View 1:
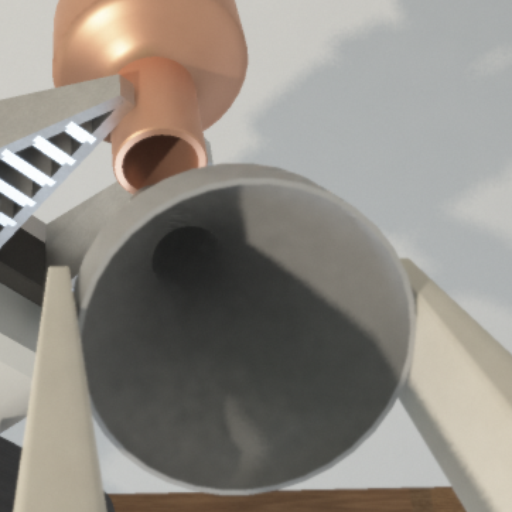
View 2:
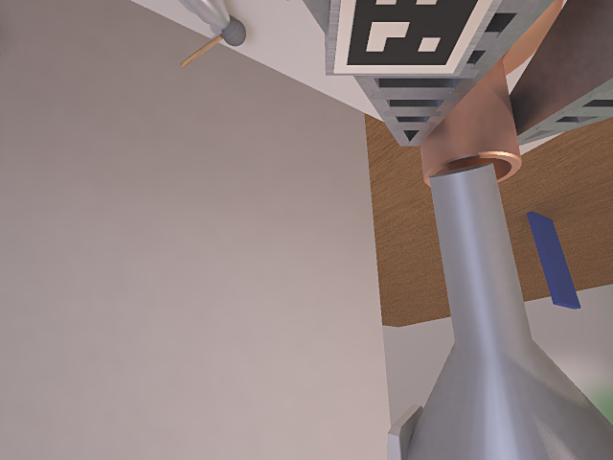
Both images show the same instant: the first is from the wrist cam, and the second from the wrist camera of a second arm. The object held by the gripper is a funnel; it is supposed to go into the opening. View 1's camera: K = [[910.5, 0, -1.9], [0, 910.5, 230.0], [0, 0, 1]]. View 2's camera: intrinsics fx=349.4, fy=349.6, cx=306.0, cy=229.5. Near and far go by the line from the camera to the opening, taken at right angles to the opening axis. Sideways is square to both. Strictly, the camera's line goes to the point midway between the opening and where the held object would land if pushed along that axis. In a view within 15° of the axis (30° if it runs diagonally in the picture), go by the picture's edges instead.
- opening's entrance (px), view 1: (160, 165)
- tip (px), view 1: (153, 210)
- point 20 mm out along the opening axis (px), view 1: (167, 230)
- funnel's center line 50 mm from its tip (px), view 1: (205, 286)
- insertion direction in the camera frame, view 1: [0.06, -0.67, 0.74]
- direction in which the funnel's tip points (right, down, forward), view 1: [0.00, -0.26, 0.96]
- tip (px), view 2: (459, 170)
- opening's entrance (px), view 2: (470, 174)
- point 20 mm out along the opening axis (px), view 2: (483, 264)
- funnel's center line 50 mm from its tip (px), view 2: (503, 399)
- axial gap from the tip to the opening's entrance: 2.8 mm
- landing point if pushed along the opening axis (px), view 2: (458, 157)
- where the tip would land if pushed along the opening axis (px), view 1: (153, 202)

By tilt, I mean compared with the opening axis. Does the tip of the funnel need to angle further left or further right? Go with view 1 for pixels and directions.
Further right

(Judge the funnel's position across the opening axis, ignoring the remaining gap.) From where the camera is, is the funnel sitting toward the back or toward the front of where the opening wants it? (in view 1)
back

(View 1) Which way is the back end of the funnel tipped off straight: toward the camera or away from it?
The back end is tipped toward the camera.
